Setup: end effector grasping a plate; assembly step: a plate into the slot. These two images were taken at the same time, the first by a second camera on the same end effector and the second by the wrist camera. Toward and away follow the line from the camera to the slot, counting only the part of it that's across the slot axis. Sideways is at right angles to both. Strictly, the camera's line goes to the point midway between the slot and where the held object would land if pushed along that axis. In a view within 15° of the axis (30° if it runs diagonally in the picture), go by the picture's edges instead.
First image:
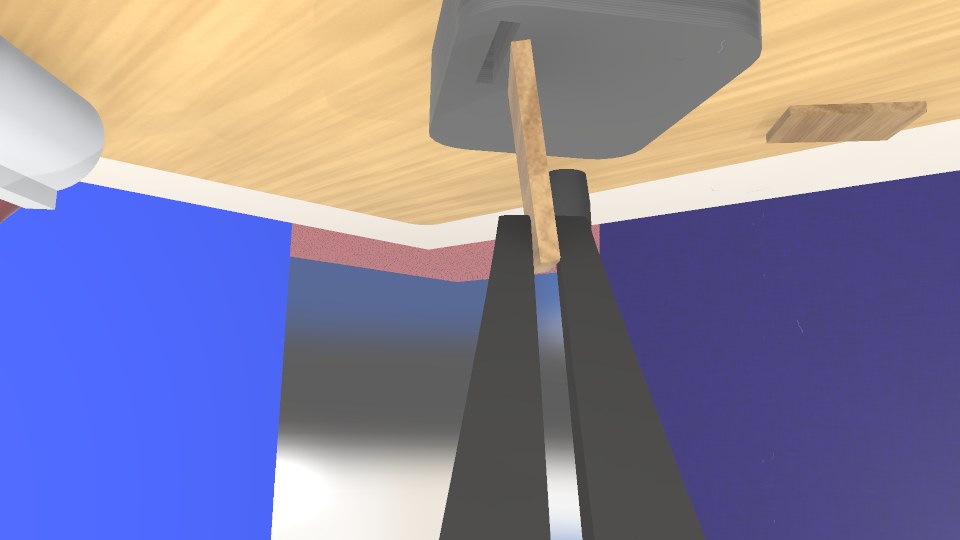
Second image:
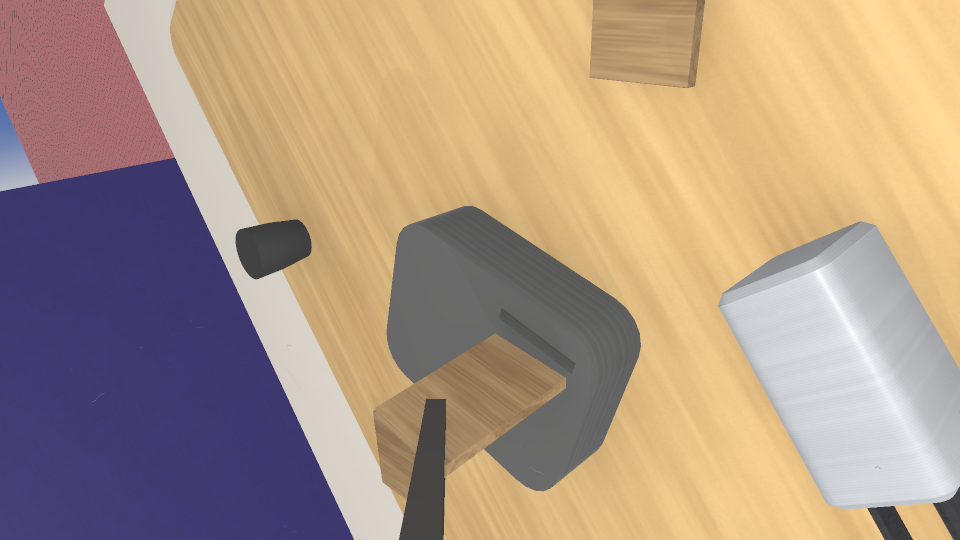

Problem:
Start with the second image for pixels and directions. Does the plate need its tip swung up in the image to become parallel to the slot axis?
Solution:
no

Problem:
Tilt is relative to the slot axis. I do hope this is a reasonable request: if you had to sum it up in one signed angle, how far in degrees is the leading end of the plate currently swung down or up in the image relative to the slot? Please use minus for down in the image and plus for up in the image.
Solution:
+2.8°

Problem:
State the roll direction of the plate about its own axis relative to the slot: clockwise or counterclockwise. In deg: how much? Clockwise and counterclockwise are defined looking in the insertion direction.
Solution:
counterclockwise, 11.5°

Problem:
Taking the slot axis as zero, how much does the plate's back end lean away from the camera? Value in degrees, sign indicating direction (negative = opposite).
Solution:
8.9

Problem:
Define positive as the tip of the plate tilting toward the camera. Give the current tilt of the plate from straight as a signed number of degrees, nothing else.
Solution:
8.9

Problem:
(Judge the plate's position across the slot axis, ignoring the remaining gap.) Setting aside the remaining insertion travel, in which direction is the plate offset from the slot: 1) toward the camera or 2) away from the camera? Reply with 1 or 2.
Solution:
2

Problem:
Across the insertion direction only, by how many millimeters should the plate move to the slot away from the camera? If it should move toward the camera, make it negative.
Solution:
-2.6 mm
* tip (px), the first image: (517,67)
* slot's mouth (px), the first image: (496,55)
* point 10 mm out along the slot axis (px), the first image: (495,102)
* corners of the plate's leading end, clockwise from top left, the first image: (510,40), (530,38), (523,89), (507,91)
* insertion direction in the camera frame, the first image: [0.02, -0.99, 0.15]
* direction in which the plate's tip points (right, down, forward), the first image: [-0.13, -0.99, 0.08]
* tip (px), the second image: (529,359)
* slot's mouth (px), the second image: (535,339)
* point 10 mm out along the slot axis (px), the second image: (510,354)
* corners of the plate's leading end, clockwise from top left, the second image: (495,332), (566,377), (566,387), (496,342)
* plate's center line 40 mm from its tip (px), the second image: (409,440)
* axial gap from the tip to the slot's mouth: 3.0 mm
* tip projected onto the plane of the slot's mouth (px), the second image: (536,354)
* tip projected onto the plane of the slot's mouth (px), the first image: (518,53)

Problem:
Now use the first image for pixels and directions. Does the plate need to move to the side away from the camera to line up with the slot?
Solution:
Yes

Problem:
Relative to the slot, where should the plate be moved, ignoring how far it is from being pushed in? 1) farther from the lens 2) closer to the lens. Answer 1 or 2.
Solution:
1
